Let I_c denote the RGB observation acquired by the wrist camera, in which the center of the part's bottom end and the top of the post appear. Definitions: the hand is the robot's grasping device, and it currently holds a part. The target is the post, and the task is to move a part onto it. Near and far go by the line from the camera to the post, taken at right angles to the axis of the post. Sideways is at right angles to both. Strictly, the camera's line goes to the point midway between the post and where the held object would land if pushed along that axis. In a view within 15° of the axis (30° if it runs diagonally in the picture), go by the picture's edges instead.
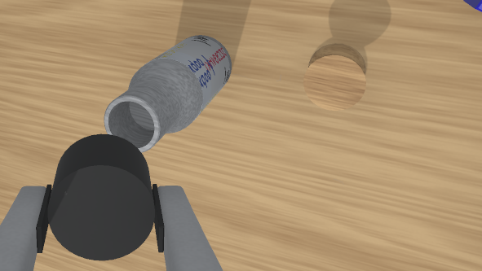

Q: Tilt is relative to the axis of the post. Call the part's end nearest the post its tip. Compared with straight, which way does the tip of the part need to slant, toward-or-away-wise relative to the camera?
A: Toward the camera
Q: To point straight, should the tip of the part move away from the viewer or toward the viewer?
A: toward
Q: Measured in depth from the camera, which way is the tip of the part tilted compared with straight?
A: Away from the camera
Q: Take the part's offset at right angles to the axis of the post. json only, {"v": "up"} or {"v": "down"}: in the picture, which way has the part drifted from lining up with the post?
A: {"v": "down"}
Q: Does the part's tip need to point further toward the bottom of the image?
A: Yes
